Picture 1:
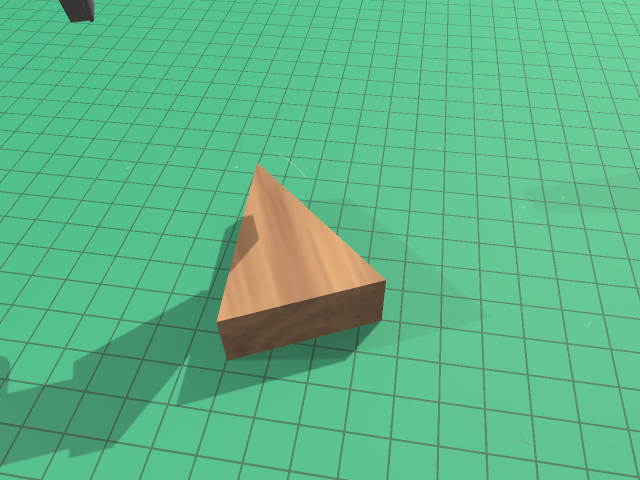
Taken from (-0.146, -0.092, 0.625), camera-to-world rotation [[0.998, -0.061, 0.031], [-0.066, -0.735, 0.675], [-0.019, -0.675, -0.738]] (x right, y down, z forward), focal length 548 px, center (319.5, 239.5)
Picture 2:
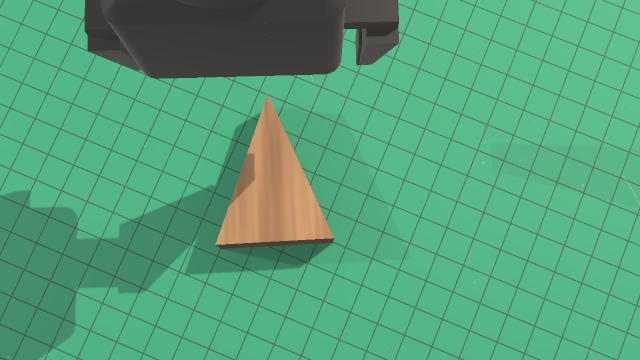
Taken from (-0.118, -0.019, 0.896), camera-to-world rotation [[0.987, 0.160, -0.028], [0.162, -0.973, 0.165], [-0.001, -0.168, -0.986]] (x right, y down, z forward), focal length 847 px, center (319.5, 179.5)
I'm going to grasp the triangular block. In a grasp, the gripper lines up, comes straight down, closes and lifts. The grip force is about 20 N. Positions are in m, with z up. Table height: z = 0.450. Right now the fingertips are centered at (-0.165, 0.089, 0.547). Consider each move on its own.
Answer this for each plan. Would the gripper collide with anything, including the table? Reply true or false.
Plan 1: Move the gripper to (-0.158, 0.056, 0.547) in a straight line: false
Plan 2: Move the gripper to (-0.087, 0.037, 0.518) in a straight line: false
